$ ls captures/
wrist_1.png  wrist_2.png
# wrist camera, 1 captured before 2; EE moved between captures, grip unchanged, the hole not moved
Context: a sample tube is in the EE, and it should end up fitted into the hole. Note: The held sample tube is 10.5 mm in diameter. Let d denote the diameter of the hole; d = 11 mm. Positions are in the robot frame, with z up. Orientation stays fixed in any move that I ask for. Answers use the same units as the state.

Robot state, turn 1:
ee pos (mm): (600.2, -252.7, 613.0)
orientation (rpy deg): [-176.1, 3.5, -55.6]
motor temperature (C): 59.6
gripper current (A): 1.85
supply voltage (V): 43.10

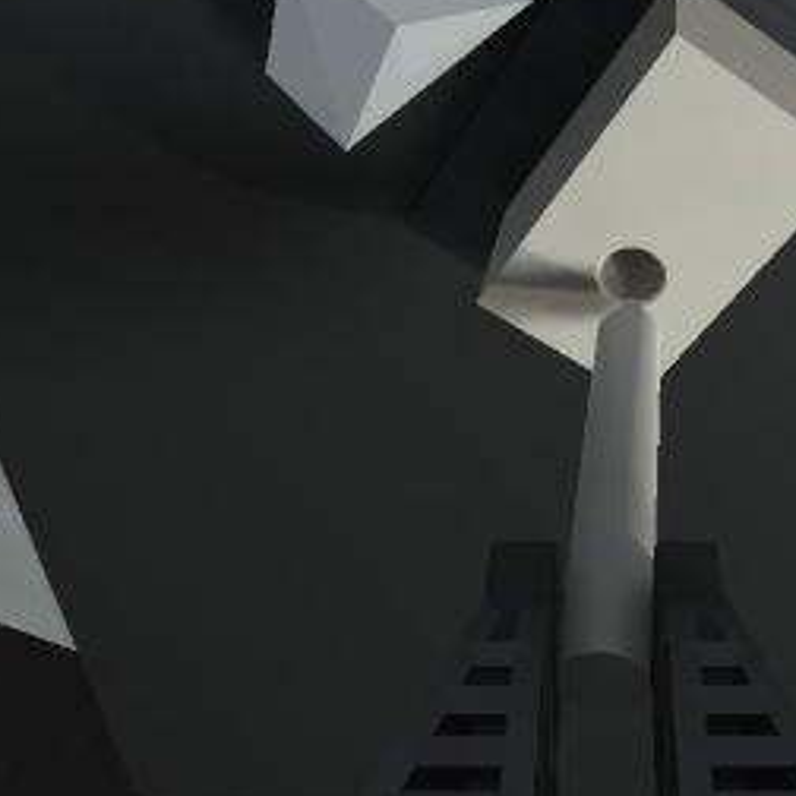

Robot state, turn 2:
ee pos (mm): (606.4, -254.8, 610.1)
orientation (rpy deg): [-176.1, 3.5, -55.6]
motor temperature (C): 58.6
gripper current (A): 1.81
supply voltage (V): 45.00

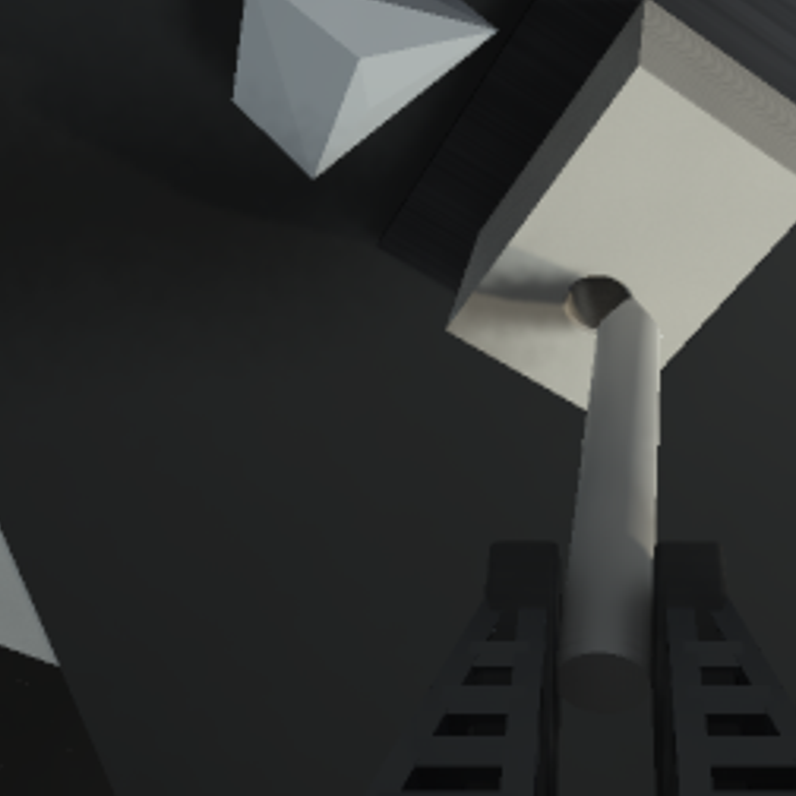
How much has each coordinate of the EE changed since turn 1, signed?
(6.2, -2.1, -2.9)

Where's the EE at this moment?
(606.4, -254.8, 610.1)
